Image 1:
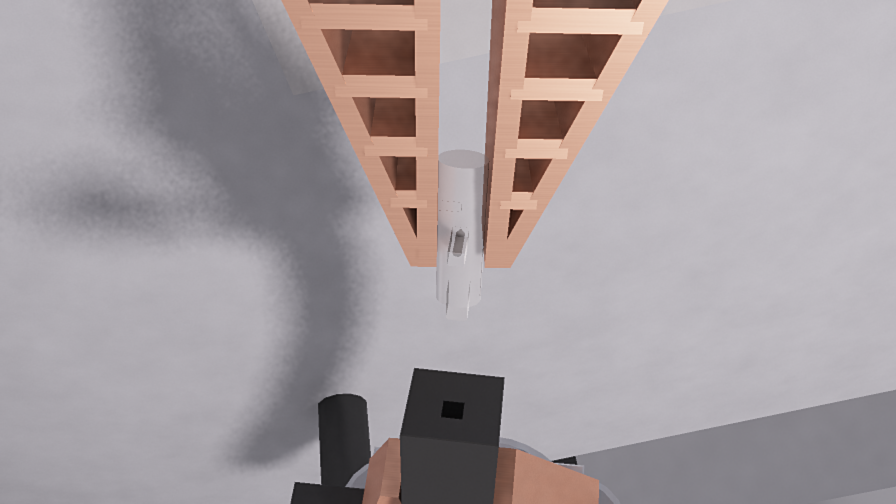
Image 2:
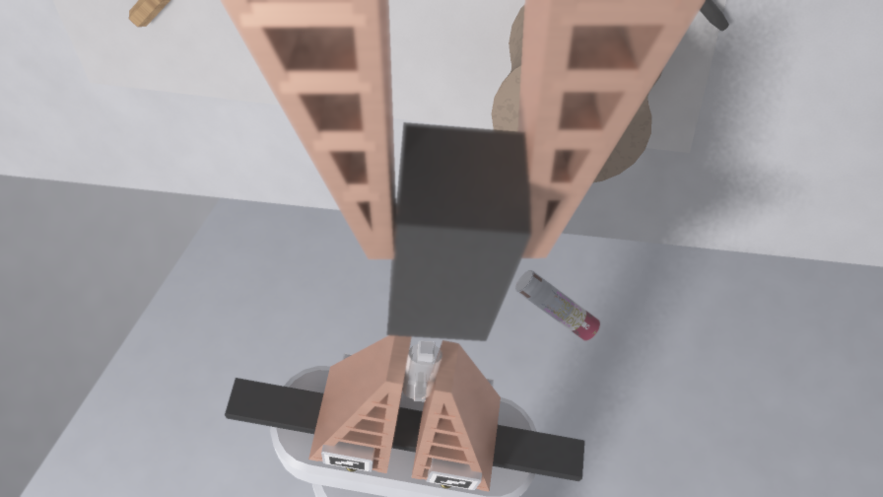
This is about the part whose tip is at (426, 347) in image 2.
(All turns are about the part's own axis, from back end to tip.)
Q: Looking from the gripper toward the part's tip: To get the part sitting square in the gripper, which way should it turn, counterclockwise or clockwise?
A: Counterclockwise
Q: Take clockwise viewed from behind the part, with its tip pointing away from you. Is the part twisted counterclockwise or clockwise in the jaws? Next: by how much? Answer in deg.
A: 7 degrees clockwise
